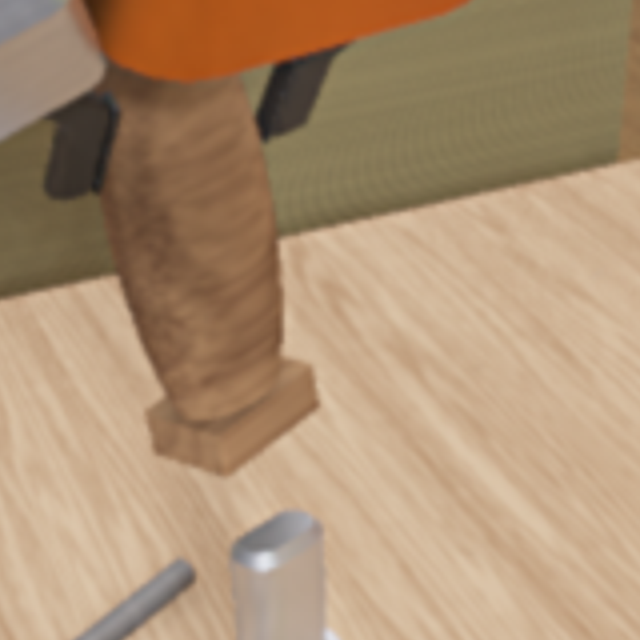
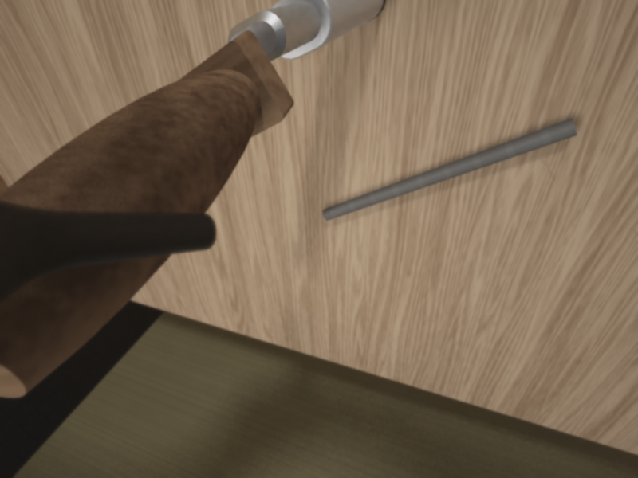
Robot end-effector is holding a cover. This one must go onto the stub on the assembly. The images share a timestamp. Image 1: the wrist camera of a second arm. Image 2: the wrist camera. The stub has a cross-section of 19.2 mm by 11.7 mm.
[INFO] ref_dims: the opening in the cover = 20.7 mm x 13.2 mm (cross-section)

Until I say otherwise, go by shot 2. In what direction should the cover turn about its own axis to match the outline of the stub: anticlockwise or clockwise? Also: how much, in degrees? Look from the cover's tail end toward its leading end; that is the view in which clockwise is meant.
5° clockwise
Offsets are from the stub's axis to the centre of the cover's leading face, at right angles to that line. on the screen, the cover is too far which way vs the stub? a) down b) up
a
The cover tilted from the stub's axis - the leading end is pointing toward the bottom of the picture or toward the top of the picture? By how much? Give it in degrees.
7° up
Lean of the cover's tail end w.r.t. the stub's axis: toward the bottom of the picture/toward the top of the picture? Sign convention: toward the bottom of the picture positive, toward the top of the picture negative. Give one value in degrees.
7
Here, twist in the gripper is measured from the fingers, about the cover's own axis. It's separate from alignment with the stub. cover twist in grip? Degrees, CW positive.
-17°
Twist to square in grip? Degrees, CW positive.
+17°
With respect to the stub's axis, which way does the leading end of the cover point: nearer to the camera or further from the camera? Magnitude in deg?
4° further
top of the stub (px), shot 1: (276, 531)
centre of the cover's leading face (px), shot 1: (238, 430)
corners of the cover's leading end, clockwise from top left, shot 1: (151, 454), (247, 385), (323, 406), (227, 479)
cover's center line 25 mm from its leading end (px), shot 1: (210, 305)
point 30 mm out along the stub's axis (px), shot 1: (270, 389)
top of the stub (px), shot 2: (252, 43)
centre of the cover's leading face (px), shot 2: (234, 93)
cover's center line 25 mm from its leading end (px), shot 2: (183, 141)
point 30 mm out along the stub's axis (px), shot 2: (184, 69)
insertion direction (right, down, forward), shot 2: [0.36, -0.59, 0.72]
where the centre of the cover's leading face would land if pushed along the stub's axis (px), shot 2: (267, 75)
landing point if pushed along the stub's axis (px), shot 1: (242, 512)
